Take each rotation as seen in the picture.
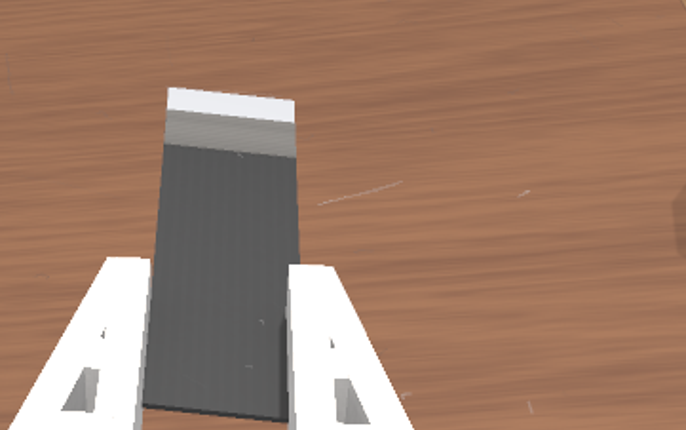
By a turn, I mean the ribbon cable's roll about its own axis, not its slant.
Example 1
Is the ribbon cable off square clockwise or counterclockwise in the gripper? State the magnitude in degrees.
Clockwise, 5°
